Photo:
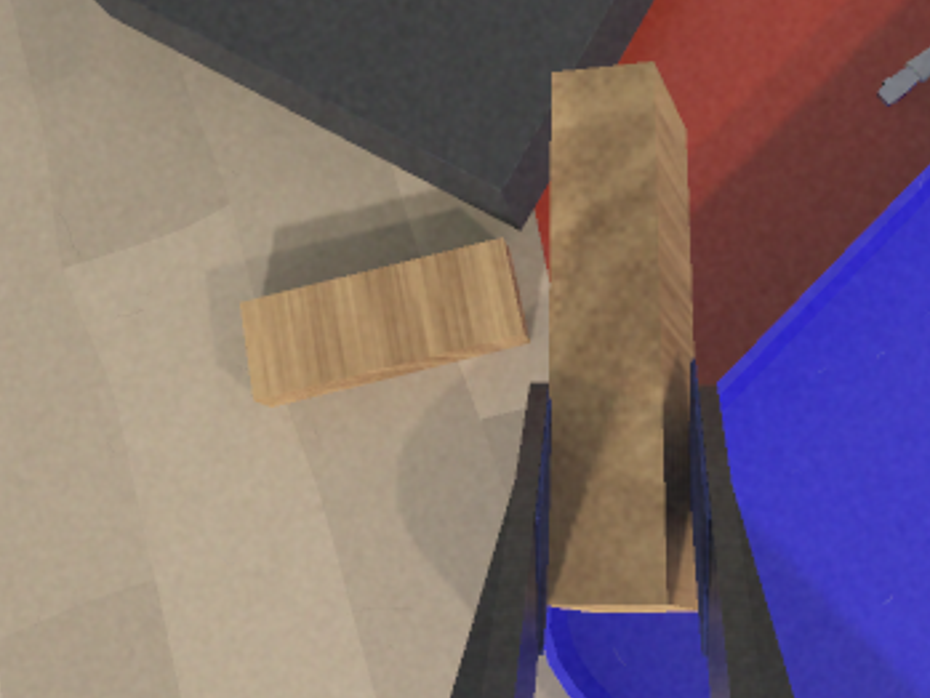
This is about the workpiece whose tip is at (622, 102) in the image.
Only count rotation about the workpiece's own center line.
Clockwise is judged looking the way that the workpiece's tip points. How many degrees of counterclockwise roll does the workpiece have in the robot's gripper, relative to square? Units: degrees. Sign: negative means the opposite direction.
12.6
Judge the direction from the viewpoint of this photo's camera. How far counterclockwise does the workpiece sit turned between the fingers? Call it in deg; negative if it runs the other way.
12.6
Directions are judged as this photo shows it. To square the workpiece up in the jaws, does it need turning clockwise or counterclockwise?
Clockwise
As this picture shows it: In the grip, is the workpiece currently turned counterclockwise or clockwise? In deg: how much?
Counterclockwise, 12.6°
